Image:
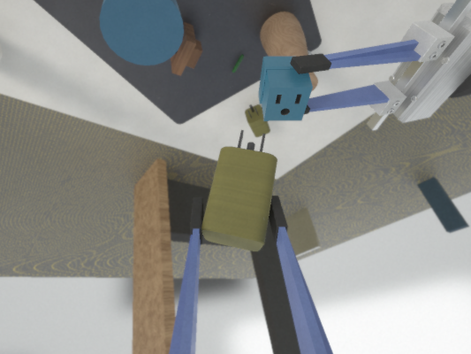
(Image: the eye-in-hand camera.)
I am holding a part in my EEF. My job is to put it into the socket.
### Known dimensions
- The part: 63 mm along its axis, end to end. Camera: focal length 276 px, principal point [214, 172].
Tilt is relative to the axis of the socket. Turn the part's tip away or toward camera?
away
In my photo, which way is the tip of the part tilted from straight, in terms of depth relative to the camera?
Toward the camera
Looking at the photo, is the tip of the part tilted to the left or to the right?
To the right.
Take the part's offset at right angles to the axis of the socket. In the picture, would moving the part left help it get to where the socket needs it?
No
